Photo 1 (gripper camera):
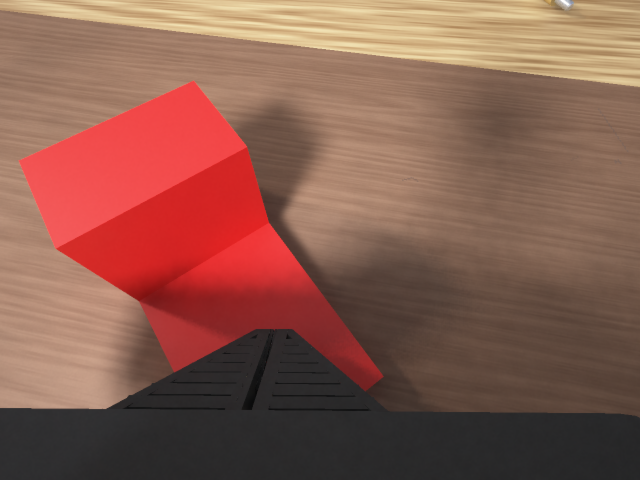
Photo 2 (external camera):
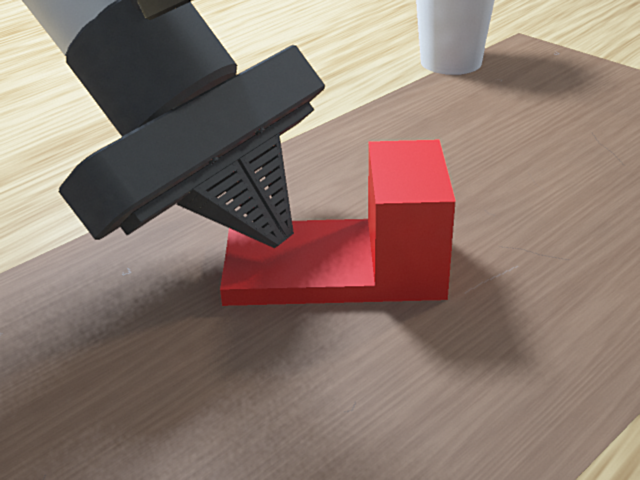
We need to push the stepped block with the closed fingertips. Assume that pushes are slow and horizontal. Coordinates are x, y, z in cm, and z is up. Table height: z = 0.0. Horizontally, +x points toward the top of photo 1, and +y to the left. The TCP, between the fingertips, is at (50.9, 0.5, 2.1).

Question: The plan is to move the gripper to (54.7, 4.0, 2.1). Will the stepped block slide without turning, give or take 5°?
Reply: Yes

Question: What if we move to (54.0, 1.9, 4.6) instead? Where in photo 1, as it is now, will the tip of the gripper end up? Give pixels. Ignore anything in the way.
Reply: (225, 214)

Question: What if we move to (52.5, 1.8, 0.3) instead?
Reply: (250, 302)
